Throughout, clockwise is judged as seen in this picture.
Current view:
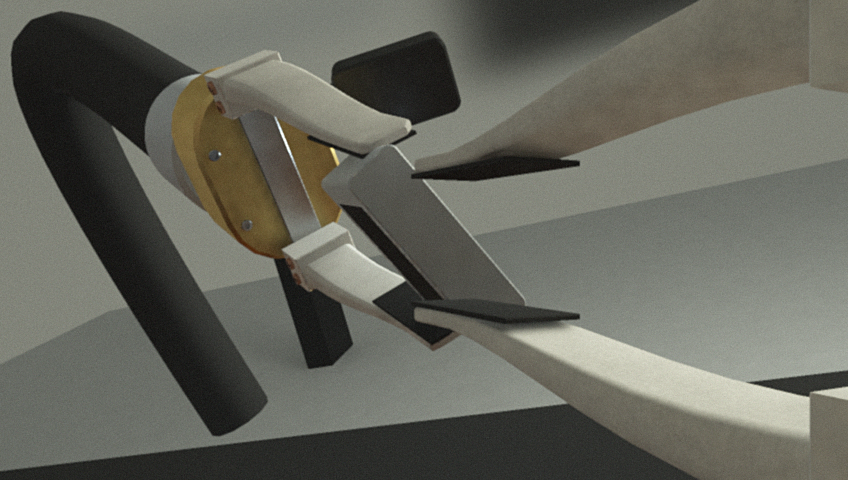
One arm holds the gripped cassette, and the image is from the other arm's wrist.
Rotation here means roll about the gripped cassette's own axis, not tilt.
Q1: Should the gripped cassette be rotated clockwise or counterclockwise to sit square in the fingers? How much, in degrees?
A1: Clockwise, 18 degrees
